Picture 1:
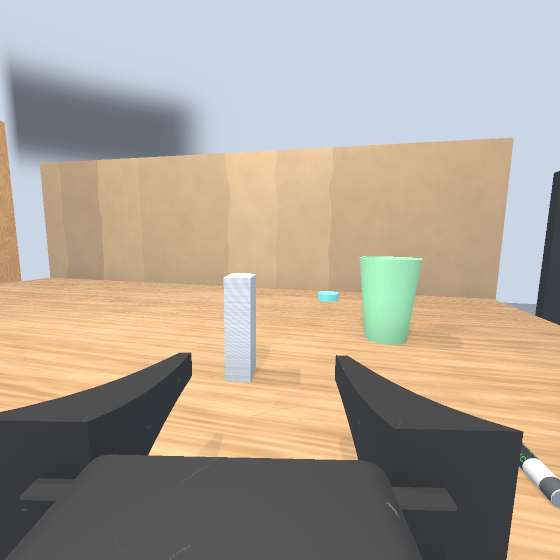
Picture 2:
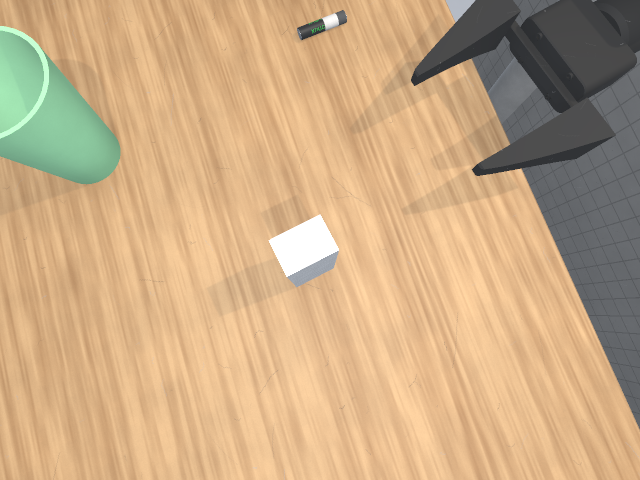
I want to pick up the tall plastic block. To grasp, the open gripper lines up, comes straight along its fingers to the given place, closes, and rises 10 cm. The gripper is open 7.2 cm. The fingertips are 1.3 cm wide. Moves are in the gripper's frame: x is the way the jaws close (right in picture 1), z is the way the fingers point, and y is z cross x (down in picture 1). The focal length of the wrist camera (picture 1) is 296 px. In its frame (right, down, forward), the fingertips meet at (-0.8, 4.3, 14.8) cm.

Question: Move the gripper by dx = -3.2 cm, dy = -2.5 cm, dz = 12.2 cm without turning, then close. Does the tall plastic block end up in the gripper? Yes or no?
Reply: Yes

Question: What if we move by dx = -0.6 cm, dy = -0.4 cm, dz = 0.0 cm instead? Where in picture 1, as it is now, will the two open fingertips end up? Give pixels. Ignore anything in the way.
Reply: (178, 356) and (322, 358)

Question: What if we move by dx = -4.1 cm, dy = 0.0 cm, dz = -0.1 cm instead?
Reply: (108, 363) and (252, 366)

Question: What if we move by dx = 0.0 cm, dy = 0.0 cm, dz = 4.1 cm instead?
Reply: (211, 337) and (324, 339)

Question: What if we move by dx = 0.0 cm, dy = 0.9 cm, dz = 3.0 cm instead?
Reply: (207, 357) and (326, 359)
